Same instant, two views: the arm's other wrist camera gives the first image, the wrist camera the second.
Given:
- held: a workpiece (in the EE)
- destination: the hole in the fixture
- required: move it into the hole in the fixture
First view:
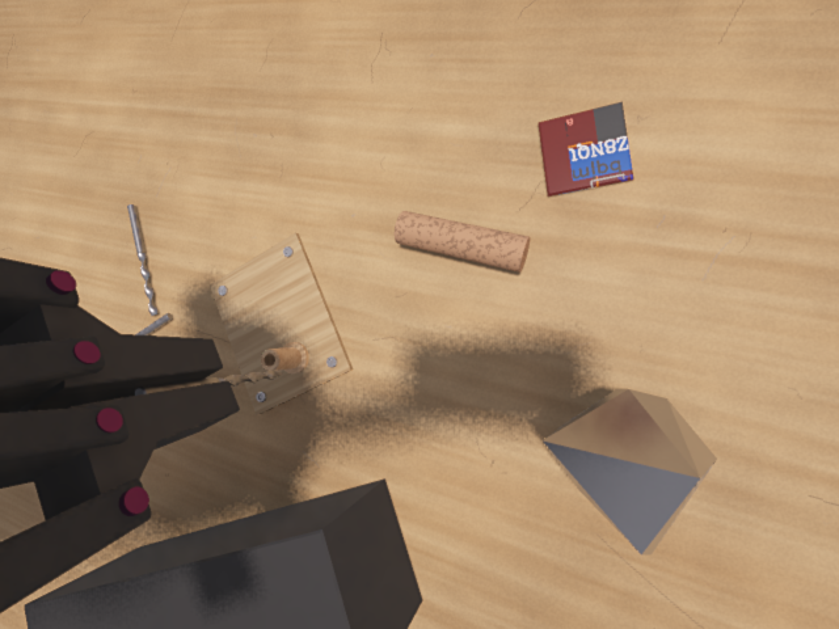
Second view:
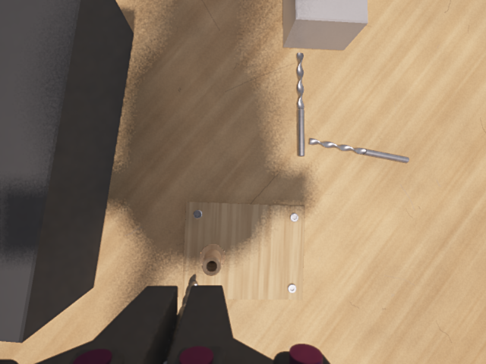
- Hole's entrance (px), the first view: (269, 360)
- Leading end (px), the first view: (278, 374)
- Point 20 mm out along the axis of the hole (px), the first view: (227, 364)
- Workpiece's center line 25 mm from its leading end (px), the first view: (223, 382)
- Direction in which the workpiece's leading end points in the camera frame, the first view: [0.32, 0.04, 0.95]
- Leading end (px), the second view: (194, 278)
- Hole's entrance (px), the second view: (211, 266)
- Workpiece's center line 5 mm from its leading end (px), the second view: (192, 282)
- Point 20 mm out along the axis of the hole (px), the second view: (209, 284)
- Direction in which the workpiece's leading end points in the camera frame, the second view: [-0.08, 0.04, 1.00]
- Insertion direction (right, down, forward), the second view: [-0.08, 0.04, 1.00]
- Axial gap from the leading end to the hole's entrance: 3.1 mm
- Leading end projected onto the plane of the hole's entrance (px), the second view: (195, 275)
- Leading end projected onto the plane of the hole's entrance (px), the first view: (284, 373)

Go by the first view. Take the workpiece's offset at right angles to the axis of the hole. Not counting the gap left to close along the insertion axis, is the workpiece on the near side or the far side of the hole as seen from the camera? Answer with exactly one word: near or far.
near

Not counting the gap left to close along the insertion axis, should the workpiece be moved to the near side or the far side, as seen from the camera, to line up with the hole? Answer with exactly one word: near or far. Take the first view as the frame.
far

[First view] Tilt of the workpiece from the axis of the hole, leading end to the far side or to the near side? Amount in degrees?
0°

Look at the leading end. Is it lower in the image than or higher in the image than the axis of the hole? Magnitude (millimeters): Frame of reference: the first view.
Lower, 5.0 mm

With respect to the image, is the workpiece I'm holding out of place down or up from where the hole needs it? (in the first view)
down
